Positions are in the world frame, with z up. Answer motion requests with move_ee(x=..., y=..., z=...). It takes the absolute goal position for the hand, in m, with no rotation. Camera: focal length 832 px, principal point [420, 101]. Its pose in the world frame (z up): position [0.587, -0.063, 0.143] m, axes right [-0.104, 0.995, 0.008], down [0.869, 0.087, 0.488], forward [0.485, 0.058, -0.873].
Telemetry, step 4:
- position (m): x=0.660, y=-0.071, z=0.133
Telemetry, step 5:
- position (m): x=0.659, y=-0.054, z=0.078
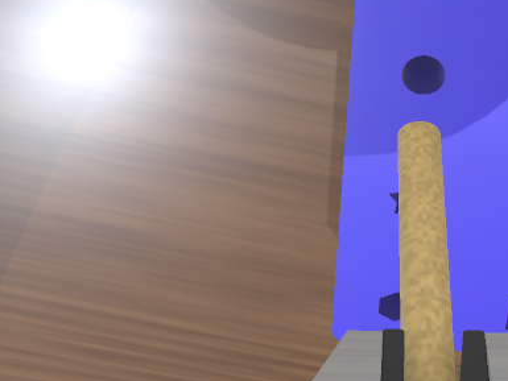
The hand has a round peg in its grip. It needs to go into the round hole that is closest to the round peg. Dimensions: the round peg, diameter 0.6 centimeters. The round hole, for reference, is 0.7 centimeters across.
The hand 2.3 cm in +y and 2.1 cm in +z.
move_ee(x=0.659, y=-0.031, z=0.099)

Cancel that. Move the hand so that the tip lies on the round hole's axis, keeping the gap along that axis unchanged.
move_ee(x=0.659, y=-0.053, z=0.078)

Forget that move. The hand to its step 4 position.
move_ee(x=0.660, y=-0.071, z=0.133)
